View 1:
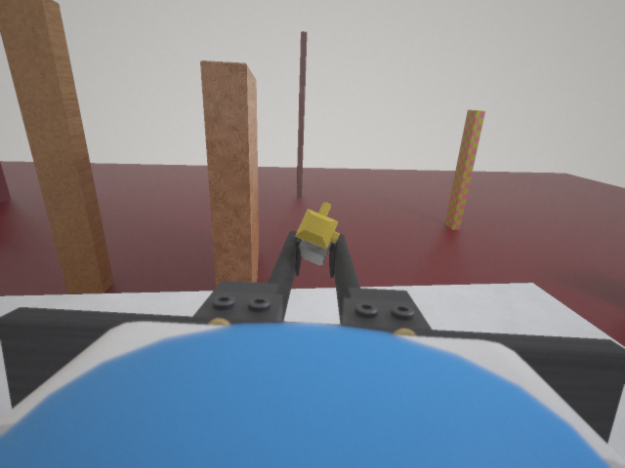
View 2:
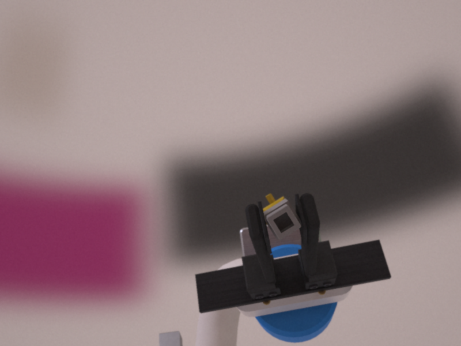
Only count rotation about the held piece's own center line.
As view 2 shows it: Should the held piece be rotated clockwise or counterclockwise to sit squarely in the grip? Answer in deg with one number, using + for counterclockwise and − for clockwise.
-20

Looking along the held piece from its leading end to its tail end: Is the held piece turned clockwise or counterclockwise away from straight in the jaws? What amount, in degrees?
counterclockwise, 20°

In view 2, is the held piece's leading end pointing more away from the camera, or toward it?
toward

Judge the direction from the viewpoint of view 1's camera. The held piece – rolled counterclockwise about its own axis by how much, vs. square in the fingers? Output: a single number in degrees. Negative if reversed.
-20

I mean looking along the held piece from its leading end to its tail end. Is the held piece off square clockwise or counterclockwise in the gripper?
counterclockwise
